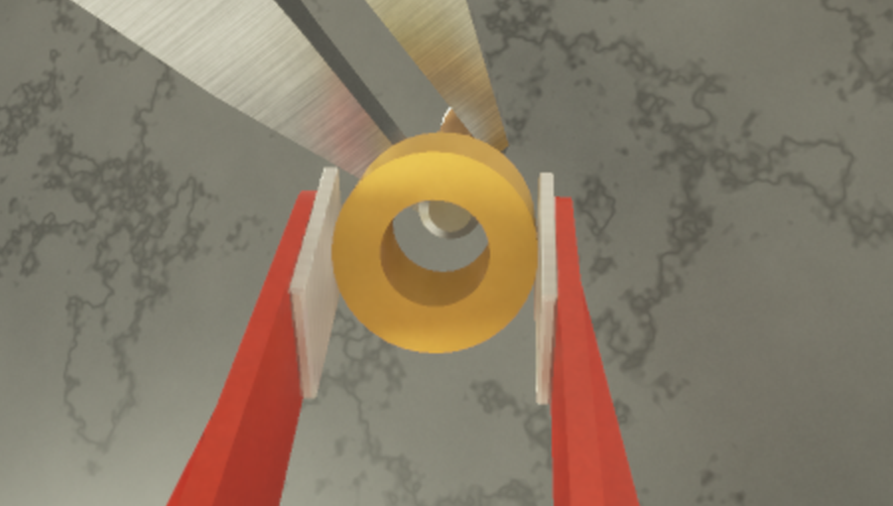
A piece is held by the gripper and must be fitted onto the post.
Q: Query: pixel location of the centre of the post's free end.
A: (450, 210)

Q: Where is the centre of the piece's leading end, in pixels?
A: (442, 223)

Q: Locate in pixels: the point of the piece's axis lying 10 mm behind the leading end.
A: (437, 244)

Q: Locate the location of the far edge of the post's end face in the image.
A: (445, 231)

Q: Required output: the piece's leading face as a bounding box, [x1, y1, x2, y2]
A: [350, 132, 535, 313]

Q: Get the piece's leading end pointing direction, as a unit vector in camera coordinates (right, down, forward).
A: [-0.01, -0.11, 0.99]

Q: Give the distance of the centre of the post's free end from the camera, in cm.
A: 14.2 cm

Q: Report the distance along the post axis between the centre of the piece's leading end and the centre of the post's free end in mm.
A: Can't tell exactly from nearly end-on: probably 0 to 10 mm. A side view would help.

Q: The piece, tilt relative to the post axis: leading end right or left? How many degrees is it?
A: 0°

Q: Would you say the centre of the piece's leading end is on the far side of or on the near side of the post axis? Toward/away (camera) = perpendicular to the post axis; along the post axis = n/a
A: Far side

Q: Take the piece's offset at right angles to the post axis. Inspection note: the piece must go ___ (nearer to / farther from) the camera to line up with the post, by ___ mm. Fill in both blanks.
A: Nearer to, 2.0 mm

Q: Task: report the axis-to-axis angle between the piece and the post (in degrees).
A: 0°
